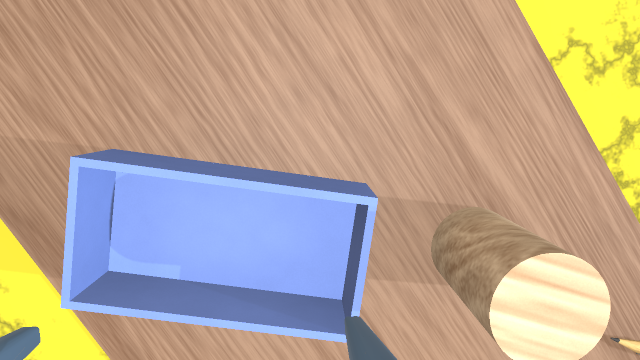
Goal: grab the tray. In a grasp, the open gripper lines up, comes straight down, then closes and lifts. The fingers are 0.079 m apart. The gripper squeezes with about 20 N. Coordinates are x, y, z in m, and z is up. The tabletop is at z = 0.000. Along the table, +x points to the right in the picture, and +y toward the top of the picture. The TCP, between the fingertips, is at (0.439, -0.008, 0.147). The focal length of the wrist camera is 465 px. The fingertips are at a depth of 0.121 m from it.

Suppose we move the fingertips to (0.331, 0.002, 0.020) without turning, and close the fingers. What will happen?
It's held firmly, and lifts cleanly.
